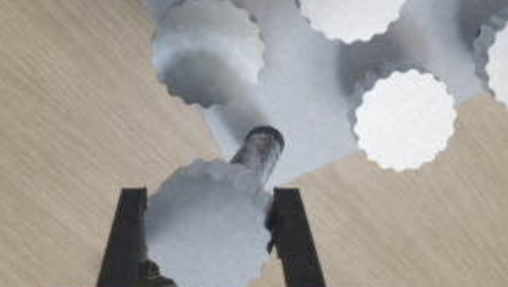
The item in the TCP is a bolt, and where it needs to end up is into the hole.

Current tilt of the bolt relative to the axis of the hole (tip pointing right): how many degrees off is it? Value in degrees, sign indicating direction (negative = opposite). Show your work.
Tip at [262, 151]
50 mm back along its center line: [232, 194]
If it were straight, that would be at [274, 211]
The difference has a component of 37.3 px left
At about 3.02 px/mm, that's 37.3 / 3.02 = 12.4 mm
Its tail end leans asin(12.4 / 50) = 14° that way, so its tip points right
=> 14
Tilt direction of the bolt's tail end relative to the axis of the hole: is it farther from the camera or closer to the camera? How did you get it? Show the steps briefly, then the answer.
Tip at [262, 151]
50 mm back along its center line: [232, 194]
If it were straight, that would be at [274, 211]
The difference has a component of 21.3 px closer to the camera
At about 2.66 px/mm, that's 21.3 / 2.66 = 8.0 mm
Its tail end leans asin(8.0 / 50) = 9° that way, so its tip points farther from the camera
=> closer
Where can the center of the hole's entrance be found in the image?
[264, 144]
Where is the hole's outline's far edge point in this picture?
[268, 162]
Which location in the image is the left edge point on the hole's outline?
[244, 148]
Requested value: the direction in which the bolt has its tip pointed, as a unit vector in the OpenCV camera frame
[0.28, -0.27, 0.92]
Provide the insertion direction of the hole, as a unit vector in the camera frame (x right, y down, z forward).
[0.00, -0.38, 0.92]
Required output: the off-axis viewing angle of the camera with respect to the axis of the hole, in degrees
23
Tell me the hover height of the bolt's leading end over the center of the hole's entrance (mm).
4.4
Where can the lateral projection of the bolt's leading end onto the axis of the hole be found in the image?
[265, 148]
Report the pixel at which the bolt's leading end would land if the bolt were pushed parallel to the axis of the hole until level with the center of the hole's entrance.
[261, 146]
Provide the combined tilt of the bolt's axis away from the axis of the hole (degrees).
17
